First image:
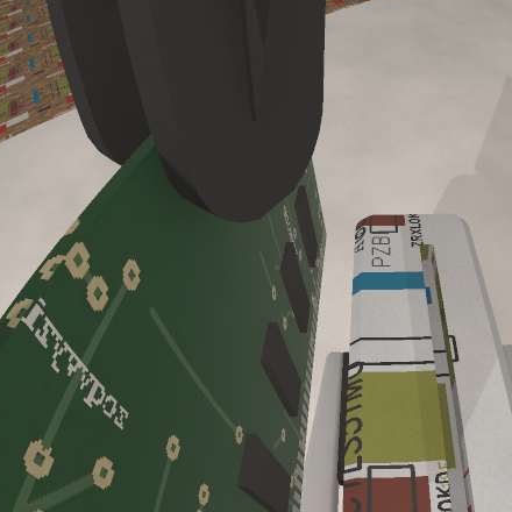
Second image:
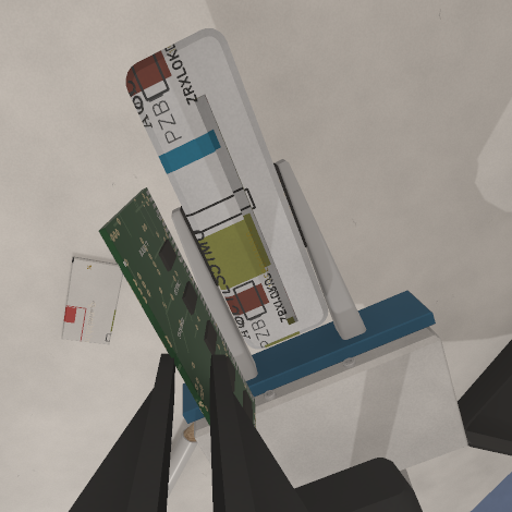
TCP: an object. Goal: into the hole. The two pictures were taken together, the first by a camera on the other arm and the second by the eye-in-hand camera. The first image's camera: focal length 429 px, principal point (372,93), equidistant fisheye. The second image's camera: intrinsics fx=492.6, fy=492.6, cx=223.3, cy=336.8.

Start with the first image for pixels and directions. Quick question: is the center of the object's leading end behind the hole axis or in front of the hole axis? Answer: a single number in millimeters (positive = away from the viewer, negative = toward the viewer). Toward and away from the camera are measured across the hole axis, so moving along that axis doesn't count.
-16.3

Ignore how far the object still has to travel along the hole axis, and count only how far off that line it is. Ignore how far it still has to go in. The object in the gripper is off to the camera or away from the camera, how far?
To the camera, 16.3 mm.

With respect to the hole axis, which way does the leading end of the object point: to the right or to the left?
right

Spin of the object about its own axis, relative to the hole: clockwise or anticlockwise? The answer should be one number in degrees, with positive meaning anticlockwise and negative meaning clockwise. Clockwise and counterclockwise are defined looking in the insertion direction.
0.9

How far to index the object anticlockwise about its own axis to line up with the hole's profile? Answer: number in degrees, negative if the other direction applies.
-0.9

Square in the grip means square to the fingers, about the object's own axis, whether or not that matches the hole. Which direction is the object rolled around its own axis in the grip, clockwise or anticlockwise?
anticlockwise

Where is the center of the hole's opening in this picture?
(445,375)

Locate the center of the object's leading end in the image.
(304,401)

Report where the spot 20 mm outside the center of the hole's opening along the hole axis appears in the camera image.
(458,318)

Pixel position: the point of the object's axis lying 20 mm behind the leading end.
(271,326)

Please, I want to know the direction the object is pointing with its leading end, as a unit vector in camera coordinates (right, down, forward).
[0.09, 0.93, 0.37]

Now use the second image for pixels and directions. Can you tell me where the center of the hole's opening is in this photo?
(251,220)

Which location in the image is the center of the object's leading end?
(204,304)

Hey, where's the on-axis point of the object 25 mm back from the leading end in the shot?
(197,337)

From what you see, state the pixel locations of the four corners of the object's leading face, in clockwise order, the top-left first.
(145,195), (150,192), (252,395), (248,396)

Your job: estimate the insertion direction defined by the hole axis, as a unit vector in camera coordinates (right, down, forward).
[-0.05, -0.41, 0.91]

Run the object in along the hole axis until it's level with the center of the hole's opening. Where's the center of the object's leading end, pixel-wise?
(203,287)

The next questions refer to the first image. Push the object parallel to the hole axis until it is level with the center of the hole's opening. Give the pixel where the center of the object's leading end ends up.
(315,441)

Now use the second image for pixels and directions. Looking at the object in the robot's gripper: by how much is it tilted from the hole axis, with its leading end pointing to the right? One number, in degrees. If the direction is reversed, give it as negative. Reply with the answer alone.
5.2

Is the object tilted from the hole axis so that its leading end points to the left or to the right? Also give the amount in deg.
5.2° right

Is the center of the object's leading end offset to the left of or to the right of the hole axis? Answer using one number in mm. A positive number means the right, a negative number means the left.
-21.3
